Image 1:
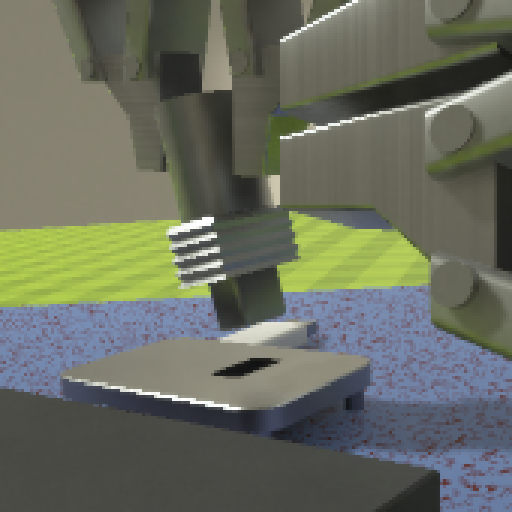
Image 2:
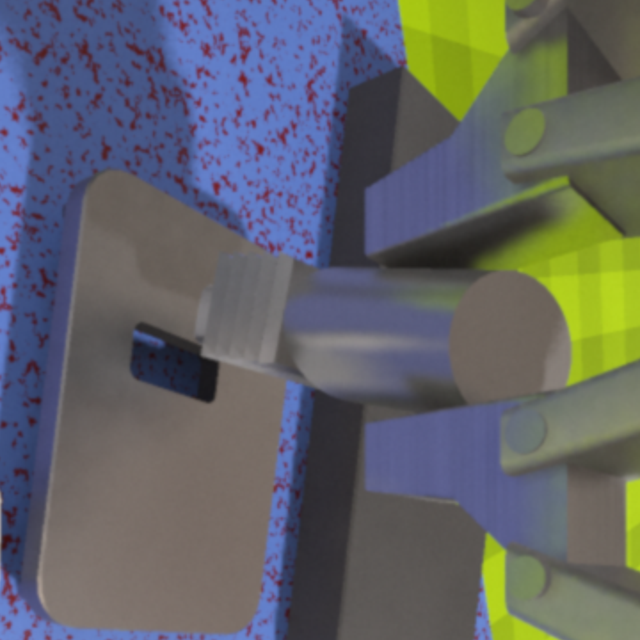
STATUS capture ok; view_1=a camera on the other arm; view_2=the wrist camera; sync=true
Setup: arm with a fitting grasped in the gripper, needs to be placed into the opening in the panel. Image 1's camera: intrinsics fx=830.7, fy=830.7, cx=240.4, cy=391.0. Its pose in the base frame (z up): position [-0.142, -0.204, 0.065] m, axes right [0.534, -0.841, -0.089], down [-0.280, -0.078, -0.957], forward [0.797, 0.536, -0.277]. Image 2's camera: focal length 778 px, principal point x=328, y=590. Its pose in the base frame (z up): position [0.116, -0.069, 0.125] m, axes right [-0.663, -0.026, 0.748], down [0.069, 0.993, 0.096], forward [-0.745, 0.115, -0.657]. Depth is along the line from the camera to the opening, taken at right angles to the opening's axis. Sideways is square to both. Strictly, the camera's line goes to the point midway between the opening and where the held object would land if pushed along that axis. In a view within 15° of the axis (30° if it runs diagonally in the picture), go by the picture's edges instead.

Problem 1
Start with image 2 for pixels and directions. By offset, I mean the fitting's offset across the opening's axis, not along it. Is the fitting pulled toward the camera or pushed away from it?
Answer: pushed
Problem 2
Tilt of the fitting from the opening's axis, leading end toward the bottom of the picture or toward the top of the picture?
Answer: up
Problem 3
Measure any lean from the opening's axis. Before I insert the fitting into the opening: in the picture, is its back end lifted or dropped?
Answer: Dropped
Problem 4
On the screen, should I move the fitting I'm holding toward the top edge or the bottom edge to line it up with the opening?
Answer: bottom
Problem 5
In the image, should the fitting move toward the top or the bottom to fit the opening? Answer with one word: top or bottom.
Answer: bottom
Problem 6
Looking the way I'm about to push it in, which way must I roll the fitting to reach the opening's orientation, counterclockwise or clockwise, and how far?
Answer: Clockwise, 4°.
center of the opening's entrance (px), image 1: x=246, y=367
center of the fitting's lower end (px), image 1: x=254, y=323
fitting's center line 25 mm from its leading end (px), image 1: x=230, y=221
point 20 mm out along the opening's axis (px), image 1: x=239, y=289
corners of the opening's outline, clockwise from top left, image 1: x=208, y=374, x=255, y=357, x=284, y=360, x=237, y=379
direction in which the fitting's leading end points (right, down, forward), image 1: [0.23, 0.96, 0.15]
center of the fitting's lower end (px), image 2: x=239, y=327
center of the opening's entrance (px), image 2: x=177, y=364
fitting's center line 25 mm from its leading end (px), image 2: x=348, y=337
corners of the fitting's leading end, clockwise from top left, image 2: x=202, y=284, x=281, y=313, x=271, y=365, x=192, y=341
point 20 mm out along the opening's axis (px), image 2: x=255, y=352
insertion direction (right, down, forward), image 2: [-0.75, -0.10, 0.66]
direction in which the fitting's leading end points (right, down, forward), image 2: [-0.71, -0.28, 0.64]
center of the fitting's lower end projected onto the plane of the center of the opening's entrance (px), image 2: x=192, y=335
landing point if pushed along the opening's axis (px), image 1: x=258, y=372
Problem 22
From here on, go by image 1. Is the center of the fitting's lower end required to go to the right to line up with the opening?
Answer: no
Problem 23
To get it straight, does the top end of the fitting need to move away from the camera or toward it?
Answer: Toward
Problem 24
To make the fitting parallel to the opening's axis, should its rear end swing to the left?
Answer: no
